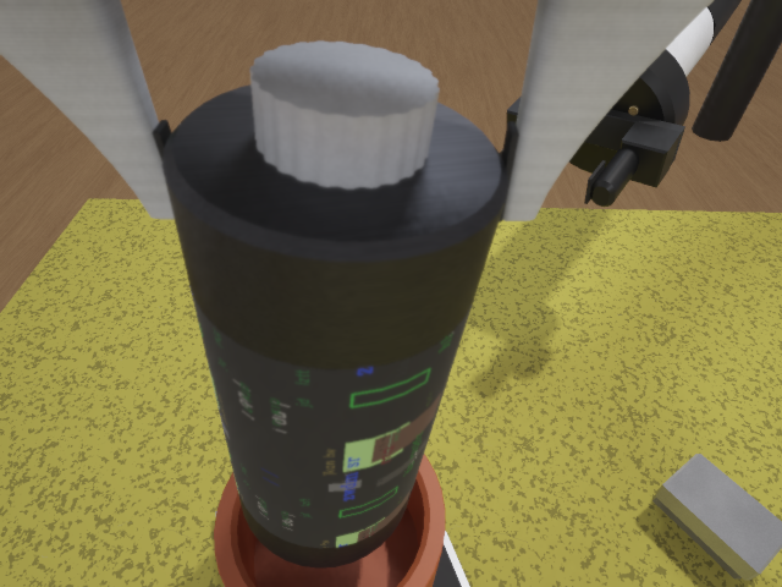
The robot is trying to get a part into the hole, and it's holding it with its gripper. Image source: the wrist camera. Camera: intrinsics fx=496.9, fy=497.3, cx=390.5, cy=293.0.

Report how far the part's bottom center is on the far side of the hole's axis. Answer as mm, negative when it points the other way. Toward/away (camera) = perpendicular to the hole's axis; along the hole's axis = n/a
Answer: 6.8

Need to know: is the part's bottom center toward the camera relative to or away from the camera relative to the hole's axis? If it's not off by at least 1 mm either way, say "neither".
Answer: away

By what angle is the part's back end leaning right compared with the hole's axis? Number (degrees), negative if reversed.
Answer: 5.0

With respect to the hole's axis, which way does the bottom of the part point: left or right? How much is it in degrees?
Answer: left, 5.0°
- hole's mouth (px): (331, 509)
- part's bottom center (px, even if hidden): (326, 478)
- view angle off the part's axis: 25.1°
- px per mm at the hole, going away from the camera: 2.6
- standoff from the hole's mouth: 11.7 mm
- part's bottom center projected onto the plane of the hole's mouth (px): (328, 492)
